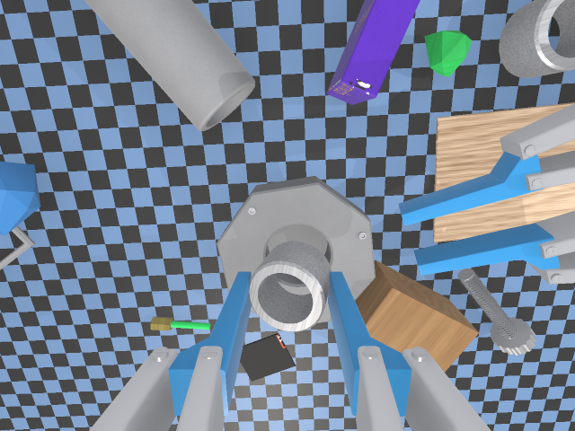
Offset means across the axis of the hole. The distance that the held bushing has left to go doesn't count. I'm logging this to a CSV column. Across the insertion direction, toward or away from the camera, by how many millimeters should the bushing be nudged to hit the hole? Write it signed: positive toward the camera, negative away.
4.3
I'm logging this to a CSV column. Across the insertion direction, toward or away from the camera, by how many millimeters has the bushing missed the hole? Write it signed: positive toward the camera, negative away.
-4.3
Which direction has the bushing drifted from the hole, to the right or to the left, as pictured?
It has drifted to the left.
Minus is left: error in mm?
-1.0 mm
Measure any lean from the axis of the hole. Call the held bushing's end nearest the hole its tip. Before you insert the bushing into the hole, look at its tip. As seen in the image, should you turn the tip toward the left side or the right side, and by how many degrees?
The left side, 15 degrees
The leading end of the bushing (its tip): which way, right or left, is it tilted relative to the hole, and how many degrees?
Right, 15°
